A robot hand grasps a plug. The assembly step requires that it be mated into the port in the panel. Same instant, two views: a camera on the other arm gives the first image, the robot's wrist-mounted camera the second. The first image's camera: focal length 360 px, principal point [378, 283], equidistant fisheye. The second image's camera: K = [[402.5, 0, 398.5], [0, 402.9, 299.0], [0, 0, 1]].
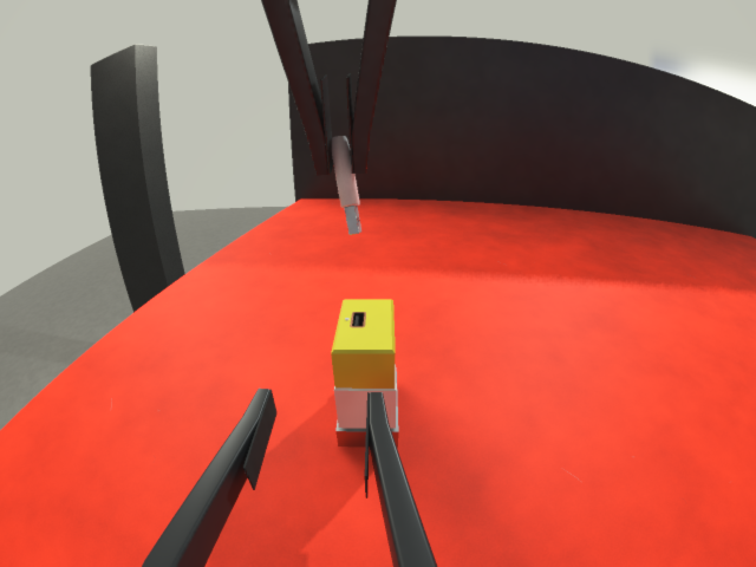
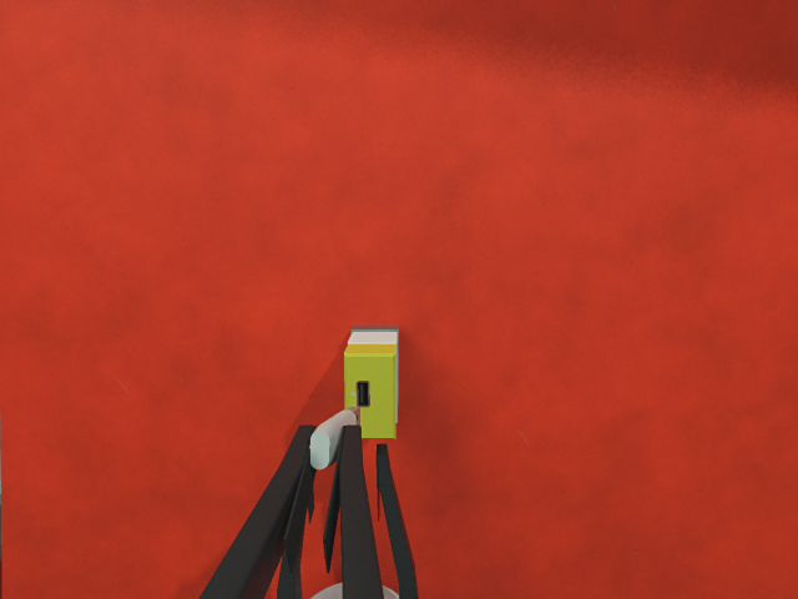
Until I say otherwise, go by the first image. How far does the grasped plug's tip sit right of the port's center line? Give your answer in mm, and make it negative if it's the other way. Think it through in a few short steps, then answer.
Leading end at [355, 233], port at [358, 319]
Gap along the axis ≈ 40.4 mm
Pushed straight in, it lands at [359, 314]
Its miss has a component of 1.4 px right
Scale that way ≈ 2.11 px/mm
Offset = 1.4 / 2.11 = 0.7 mm
So: 0.7
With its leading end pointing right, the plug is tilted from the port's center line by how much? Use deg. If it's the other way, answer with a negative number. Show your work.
Leading end at [355, 233]
30 mm back along its center line: [343, 165]
If it were straight, that would be at [352, 164]
The difference has a component of 9.4 px left
At about 2.38 px/mm, that's 9.4 / 2.38 = 3.9 mm
Its rear end leans asin(3.9 / 30) = 7° that way, so its leading end points right
So: 7
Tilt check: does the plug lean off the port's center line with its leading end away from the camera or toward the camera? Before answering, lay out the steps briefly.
If it were straight, the plug would be seen about 73° from end-on
It's seen about 87° from end-on
Its rear end leans 87 - 73 = 14° away from the camera, so its leading end points toward the camera
So: toward
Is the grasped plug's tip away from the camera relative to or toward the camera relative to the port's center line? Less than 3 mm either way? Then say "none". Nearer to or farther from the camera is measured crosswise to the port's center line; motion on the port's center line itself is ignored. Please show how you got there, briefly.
The first image: leading end at [355, 233], port at [358, 319]
The second image: leading end at [355, 421], port at [363, 394]
Let g be the gap along the axis, d the offset away from the first image's camera, and s the offset to the right in the first image
s ≈ 0.7 mm
In the first image it looks 37.0 mm out along the axis: 0.86 g + 0.51 d = 37.0
In the second image it looks 11.4 mm out along the axis: 0.38 g - 0.88 d - 0.29 s = 11.4
Solving: g = 40.5 mm, d = 4.3 mm
So: away
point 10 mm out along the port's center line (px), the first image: [357, 300]
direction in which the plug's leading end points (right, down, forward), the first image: [0.17, 0.97, 0.19]
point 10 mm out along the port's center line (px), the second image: [361, 402]
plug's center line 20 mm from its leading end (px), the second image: [340, 432]
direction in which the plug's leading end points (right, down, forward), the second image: [0.15, 0.09, 0.98]
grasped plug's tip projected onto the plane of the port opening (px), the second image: [363, 386]
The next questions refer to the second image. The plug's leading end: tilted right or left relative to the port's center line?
right
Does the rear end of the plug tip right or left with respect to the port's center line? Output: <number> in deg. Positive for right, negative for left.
-12
